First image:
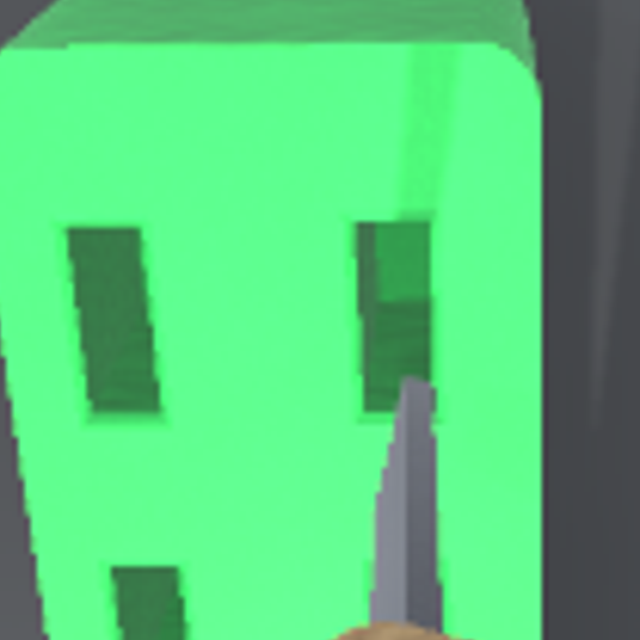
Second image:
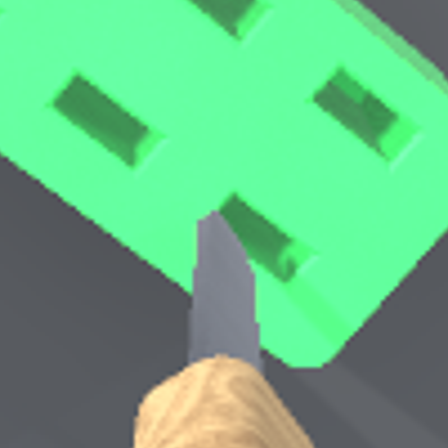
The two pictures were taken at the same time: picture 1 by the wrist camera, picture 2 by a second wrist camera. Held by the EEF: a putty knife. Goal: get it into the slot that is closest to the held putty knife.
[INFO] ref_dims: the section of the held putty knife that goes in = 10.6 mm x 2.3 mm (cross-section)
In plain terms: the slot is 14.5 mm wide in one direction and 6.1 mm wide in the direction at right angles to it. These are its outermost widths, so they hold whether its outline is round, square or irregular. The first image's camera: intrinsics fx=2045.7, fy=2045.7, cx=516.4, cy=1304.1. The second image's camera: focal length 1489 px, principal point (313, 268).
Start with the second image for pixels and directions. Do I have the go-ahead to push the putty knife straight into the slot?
Not yet. Turn the putty knife 16° anticlockwise, as seen from its back end. Shift the putty knife 4.4 mm to the right and 4.1 mm away from the viewer. Then slide it straight in.
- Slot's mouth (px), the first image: (395, 321)
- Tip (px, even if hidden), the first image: (402, 415)
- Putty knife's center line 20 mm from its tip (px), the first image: (402, 500)
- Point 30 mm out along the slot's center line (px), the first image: (383, 432)
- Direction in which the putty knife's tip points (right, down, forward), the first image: [-0.04, -0.65, 0.76]
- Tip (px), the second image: (226, 228)
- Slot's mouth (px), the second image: (260, 241)
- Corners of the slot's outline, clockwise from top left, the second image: (234, 194), (312, 255), (285, 287), (206, 227)
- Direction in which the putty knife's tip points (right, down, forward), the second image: [-0.06, -0.34, 0.94]
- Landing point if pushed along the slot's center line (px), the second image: (224, 218)
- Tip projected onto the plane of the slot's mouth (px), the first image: (404, 399)
